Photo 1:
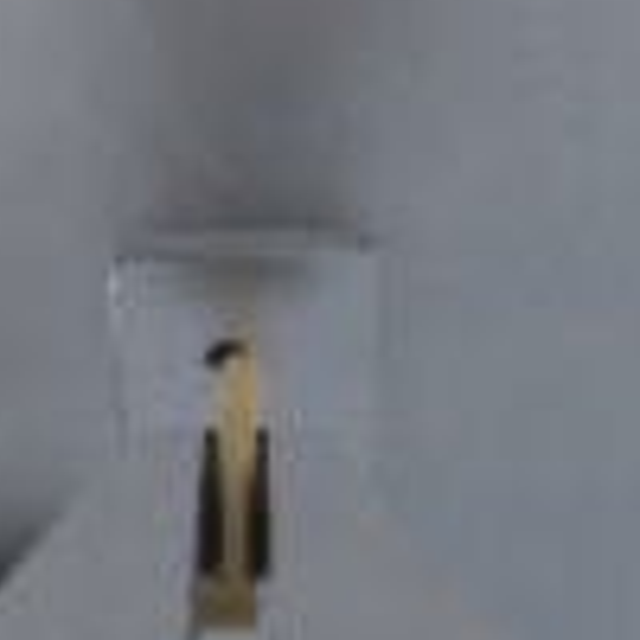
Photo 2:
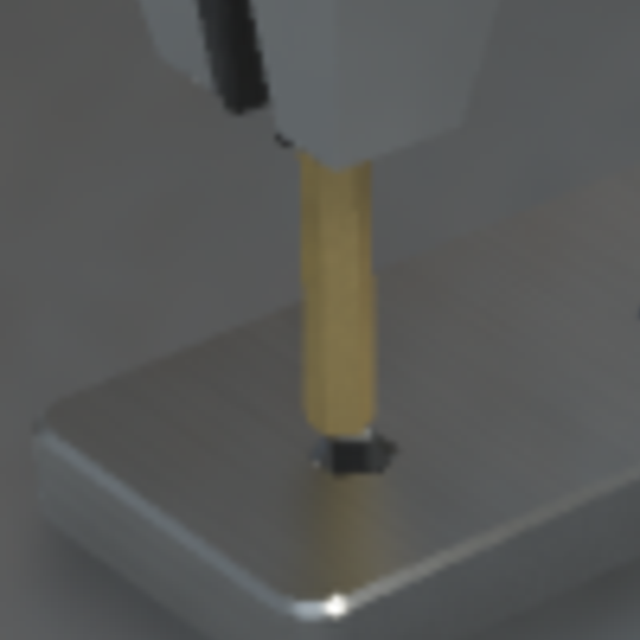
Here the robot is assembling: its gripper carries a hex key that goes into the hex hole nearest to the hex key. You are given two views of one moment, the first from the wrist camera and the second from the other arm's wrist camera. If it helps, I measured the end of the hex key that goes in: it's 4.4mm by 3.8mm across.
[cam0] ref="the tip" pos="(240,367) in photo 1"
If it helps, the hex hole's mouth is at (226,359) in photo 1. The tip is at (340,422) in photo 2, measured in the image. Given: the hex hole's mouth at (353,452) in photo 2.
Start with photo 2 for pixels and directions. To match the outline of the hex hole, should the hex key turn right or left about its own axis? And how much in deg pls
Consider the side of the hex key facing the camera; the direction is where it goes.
Can't tell exactly from this view: probably between 27° left and 14° right. A closer look or another angle would help.
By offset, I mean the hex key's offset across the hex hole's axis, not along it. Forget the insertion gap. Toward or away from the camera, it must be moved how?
Toward the camera
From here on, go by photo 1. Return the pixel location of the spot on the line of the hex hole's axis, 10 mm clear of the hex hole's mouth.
(224,402)
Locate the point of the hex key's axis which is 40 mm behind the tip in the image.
(234,575)
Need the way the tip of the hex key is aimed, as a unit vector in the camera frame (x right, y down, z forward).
[0.01, -0.26, 0.96]
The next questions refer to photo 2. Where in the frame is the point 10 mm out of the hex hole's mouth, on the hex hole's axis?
(348,316)
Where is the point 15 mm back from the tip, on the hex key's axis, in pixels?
(336,214)
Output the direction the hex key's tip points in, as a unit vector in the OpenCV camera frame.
[-0.03, 0.85, 0.53]
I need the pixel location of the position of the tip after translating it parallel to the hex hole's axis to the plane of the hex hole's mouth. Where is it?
(341,439)
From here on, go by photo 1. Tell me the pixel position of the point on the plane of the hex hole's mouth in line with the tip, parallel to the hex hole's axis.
(240,361)
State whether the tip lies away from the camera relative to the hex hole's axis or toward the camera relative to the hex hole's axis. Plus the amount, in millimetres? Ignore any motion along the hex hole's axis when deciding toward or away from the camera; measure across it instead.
away, 0.2 mm
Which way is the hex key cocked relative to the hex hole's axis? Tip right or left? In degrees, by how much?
0°
